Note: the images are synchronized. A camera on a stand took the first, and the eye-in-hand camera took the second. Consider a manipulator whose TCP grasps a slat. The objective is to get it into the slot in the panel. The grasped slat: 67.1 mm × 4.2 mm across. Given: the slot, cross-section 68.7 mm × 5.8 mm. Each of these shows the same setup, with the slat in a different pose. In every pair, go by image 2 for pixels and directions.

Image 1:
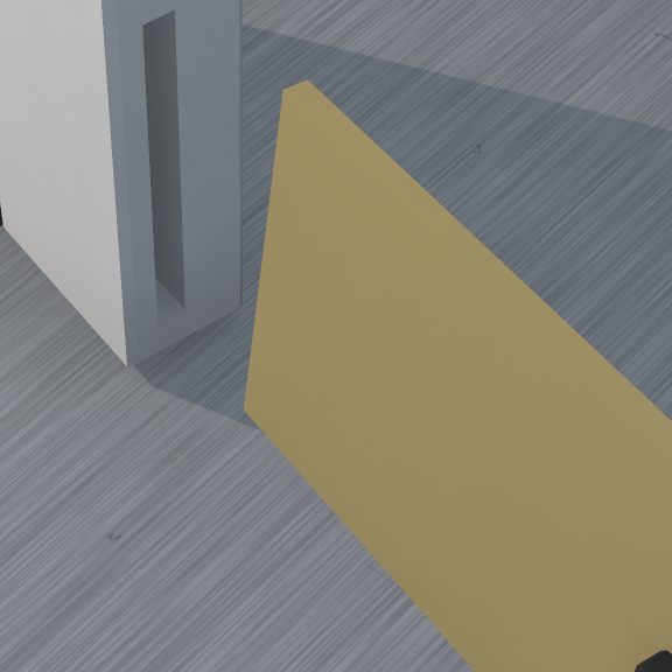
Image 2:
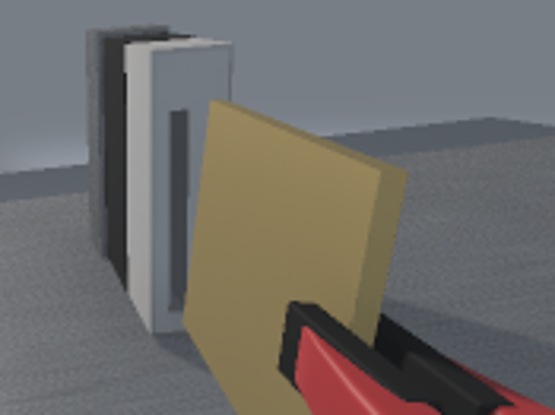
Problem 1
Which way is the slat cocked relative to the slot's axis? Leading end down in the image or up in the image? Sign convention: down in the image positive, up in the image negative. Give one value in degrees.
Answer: 0.1
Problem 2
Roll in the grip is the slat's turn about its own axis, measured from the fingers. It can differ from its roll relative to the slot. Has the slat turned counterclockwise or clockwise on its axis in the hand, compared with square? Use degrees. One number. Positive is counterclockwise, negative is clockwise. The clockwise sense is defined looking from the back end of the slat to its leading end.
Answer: 0.0
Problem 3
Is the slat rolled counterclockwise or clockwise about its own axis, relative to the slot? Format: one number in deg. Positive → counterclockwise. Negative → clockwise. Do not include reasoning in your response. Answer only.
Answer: -5.8
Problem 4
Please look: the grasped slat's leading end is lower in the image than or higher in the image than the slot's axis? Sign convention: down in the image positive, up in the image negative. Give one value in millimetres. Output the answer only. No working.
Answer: -7.2
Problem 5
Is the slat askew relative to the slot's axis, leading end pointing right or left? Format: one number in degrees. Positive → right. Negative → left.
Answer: 1.2
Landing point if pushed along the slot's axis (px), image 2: (178,193)

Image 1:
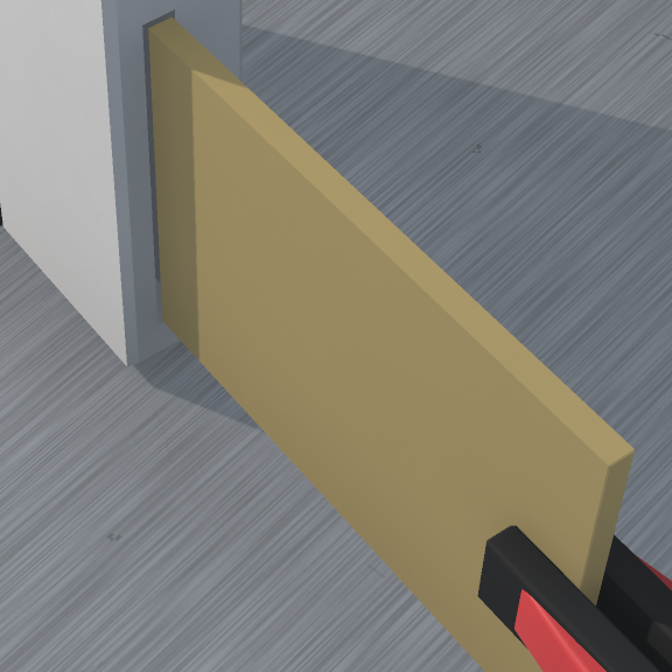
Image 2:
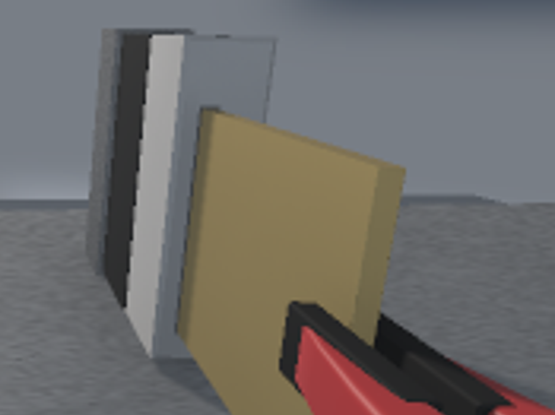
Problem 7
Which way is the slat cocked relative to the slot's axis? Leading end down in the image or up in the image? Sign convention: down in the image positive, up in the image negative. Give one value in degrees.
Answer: 0.0
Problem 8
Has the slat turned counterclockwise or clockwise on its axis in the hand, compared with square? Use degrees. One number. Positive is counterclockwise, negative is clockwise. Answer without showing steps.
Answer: 0.0
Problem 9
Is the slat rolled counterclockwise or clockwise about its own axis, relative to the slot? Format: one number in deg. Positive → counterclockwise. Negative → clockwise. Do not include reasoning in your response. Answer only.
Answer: 0.0
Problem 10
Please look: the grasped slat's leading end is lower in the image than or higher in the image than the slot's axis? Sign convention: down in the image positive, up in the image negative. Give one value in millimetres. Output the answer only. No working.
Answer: 0.0
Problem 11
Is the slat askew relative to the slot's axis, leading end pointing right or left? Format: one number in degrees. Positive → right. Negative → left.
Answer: 0.0
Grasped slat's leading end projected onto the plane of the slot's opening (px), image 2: (196,225)

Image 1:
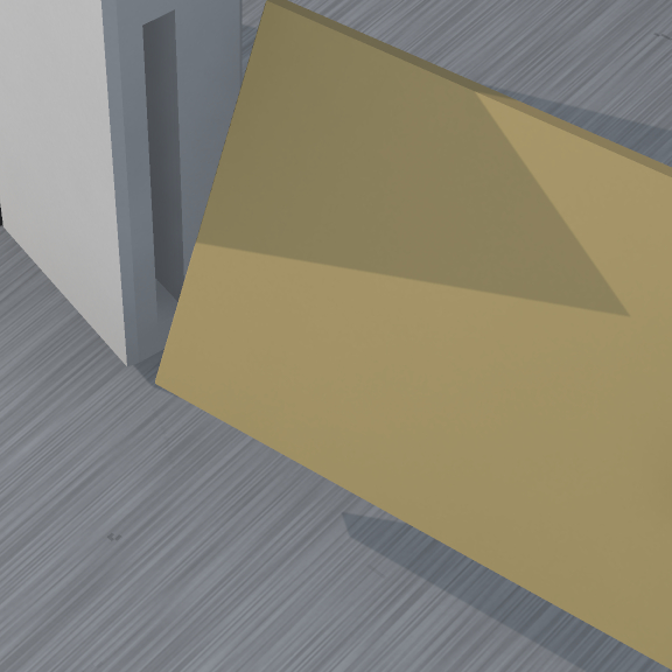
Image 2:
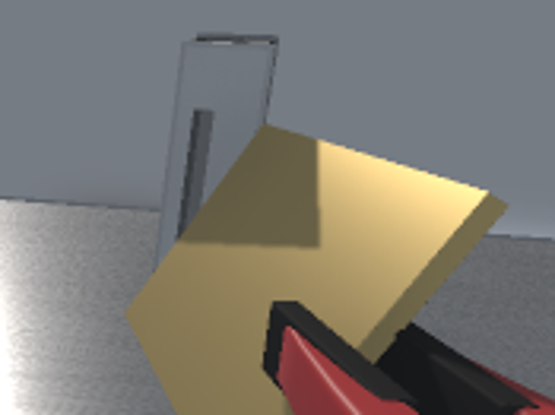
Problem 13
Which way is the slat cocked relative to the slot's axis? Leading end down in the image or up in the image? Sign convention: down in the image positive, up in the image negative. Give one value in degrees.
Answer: -0.2
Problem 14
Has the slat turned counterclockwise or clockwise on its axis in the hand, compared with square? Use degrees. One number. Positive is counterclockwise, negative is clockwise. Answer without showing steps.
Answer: -29.9
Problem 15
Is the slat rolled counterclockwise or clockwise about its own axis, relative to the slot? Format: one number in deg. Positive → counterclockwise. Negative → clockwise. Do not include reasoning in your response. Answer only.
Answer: -28.6
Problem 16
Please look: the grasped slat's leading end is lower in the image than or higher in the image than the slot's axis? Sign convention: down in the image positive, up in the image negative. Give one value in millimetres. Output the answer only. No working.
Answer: -1.7
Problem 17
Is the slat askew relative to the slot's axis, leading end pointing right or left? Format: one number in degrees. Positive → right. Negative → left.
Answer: -18.9
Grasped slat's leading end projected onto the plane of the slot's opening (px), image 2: (199,218)

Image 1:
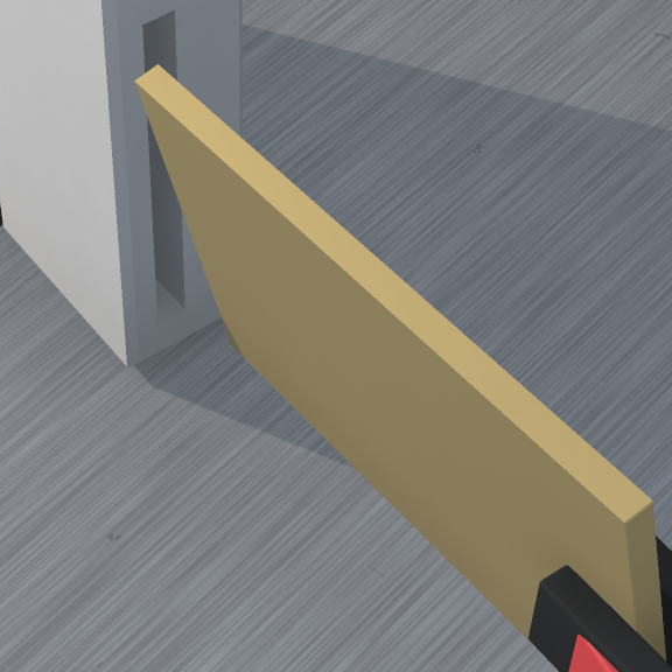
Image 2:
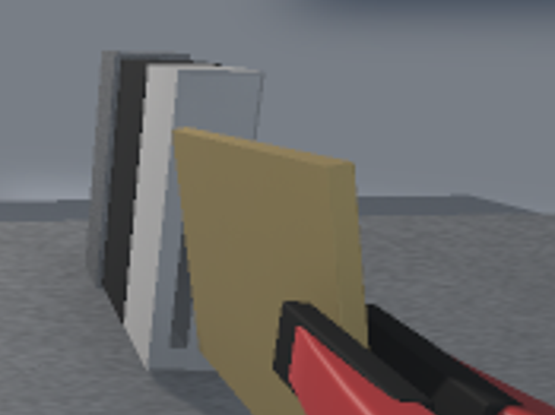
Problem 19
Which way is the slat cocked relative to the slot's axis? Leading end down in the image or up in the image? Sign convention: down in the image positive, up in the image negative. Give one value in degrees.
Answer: 3.3
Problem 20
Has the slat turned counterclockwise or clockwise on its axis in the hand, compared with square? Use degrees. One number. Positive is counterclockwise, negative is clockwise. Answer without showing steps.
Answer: 12.0
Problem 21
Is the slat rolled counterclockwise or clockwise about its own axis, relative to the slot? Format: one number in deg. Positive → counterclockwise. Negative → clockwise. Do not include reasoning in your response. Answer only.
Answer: 12.0
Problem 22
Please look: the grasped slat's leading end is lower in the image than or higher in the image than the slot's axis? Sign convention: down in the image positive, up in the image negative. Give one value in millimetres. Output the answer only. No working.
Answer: -4.8
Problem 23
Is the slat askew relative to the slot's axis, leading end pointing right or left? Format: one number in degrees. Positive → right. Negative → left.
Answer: -0.3
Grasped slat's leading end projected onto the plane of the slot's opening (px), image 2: (181,230)

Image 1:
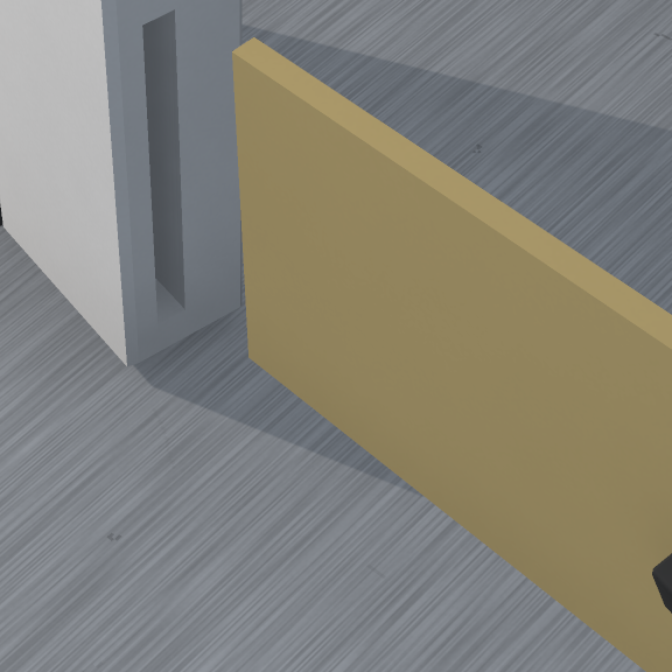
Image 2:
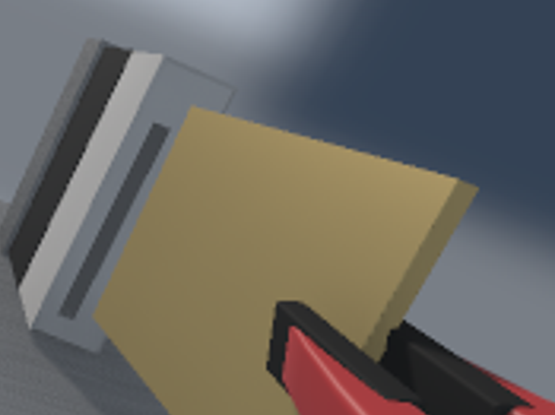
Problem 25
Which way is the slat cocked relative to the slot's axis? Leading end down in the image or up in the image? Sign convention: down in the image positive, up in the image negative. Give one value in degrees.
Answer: -1.3
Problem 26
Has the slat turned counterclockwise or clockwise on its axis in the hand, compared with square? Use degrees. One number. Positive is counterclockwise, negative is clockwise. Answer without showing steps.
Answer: -20.3
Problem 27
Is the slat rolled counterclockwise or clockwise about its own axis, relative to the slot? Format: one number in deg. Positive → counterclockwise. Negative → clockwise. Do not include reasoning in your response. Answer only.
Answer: 1.4
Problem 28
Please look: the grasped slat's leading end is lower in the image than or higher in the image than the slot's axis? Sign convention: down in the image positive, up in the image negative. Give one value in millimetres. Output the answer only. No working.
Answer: -7.6
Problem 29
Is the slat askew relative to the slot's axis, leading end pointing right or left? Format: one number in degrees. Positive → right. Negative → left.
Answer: -7.4
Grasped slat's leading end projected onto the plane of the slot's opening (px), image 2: (130,202)
